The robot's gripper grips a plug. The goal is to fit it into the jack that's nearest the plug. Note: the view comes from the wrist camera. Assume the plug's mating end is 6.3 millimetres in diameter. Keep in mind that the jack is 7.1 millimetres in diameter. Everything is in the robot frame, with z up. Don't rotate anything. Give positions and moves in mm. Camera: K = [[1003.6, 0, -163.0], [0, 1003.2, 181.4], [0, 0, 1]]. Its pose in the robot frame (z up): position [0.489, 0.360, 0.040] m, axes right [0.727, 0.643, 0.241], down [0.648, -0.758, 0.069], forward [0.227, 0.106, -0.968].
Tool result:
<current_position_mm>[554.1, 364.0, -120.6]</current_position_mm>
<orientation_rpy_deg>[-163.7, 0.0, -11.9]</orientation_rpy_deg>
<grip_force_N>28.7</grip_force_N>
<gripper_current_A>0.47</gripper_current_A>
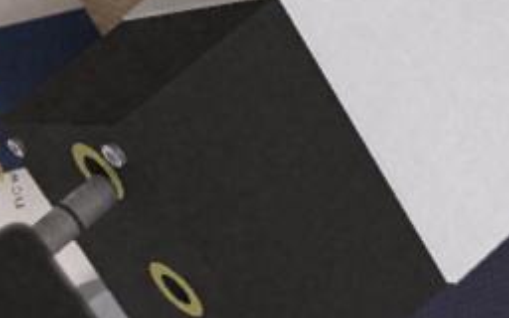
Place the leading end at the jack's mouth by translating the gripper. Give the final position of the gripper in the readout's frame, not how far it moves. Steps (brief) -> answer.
Now at [554.1, 364.0, -120.6]
Move by [-1.4, 1.7, -4.1]
x: 554.1 - 1.4 = 552.7
y: 364.0 + 1.7 = 365.7
z: -120.6 - 4.1 = -124.7
Answer: [552.7, 365.7, -124.7]

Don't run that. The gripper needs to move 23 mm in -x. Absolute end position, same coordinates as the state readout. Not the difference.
[531.1, 364.0, -120.6]
